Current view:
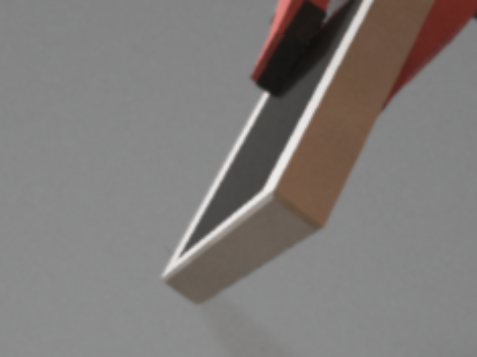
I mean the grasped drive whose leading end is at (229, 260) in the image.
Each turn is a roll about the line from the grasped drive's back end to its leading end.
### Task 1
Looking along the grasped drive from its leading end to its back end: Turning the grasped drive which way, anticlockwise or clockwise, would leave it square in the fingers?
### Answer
Anticlockwise
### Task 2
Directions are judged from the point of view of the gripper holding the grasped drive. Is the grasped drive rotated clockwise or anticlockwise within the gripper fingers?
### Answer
Anticlockwise
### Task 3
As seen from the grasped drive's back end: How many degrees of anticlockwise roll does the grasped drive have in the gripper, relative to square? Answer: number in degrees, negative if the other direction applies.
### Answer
9
